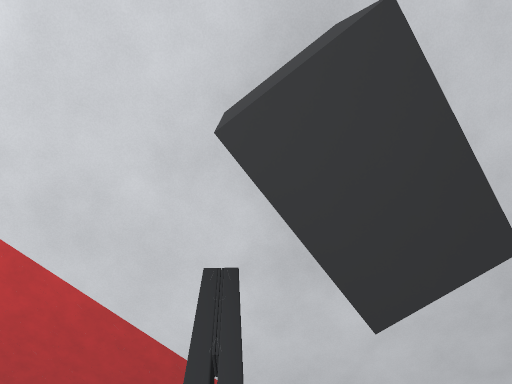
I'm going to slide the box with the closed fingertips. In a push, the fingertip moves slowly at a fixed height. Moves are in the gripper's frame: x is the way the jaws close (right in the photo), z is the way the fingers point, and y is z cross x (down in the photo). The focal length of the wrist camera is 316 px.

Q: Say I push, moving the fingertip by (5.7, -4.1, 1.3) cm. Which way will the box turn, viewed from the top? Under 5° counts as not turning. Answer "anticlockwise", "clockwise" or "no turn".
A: no turn

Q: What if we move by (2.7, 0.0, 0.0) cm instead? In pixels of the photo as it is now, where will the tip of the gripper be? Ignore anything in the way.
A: (282, 279)

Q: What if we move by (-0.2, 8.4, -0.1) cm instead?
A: (226, 369)
